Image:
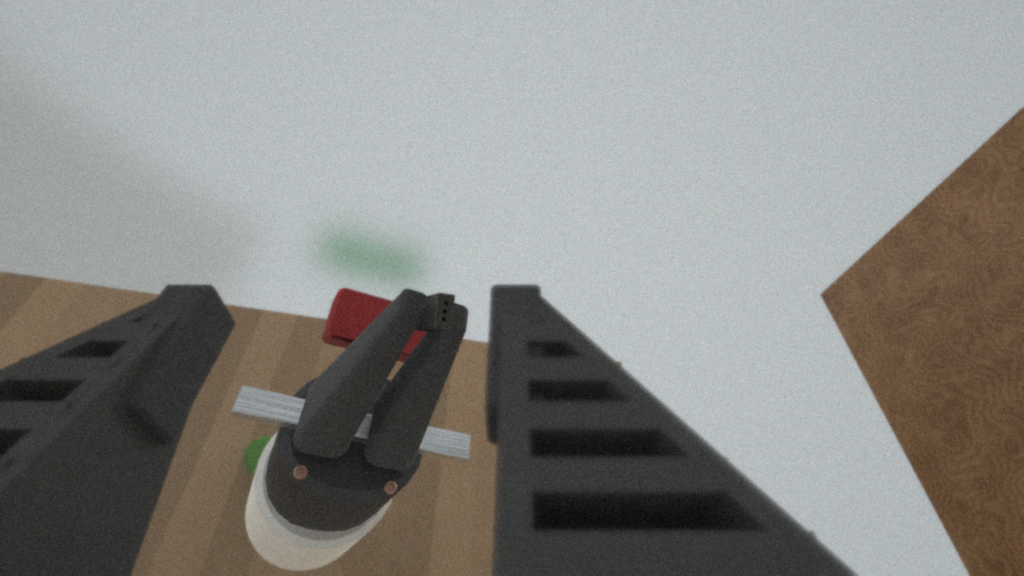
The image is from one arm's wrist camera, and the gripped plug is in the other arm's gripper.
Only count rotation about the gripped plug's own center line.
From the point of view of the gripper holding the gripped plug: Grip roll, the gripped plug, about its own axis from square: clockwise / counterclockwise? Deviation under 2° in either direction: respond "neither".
clockwise
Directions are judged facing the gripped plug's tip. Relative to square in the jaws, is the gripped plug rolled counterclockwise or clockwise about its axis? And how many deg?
counterclockwise, 9.2°
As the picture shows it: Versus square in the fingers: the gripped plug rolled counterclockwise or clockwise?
counterclockwise
